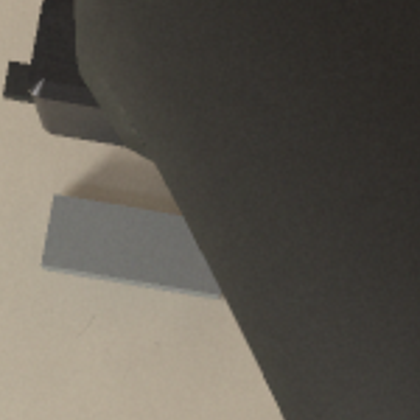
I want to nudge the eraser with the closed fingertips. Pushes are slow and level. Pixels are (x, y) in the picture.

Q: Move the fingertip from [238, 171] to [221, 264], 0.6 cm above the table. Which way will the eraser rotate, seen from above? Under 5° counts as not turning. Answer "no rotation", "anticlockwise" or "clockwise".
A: clockwise
